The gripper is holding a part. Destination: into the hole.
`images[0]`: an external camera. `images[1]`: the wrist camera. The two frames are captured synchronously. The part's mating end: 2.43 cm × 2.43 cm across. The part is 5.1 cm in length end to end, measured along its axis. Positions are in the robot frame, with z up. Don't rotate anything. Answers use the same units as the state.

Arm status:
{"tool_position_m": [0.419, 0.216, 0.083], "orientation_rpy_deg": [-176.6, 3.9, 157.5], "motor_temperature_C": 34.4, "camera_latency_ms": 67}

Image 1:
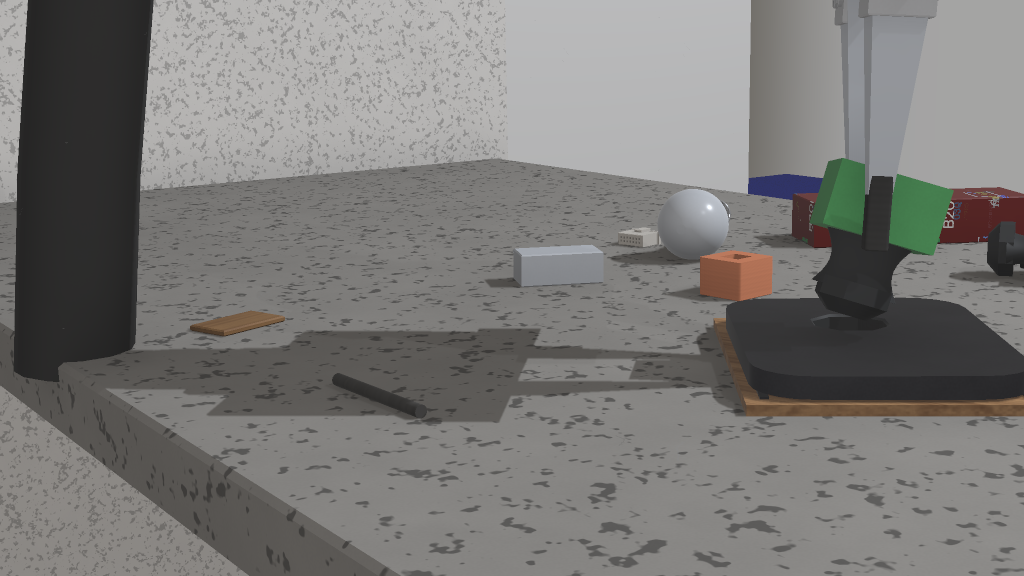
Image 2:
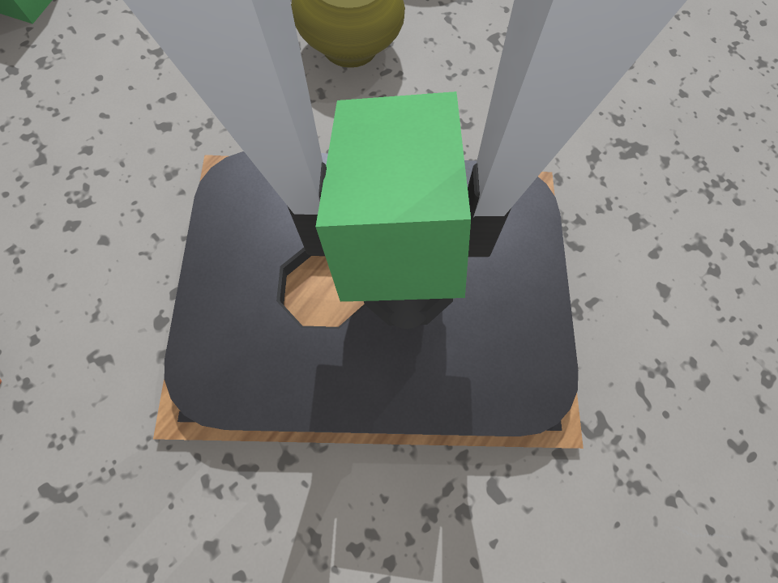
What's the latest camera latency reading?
67 ms
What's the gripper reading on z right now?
0.083 m
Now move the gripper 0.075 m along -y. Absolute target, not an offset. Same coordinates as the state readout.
[0.419, 0.141, 0.083]
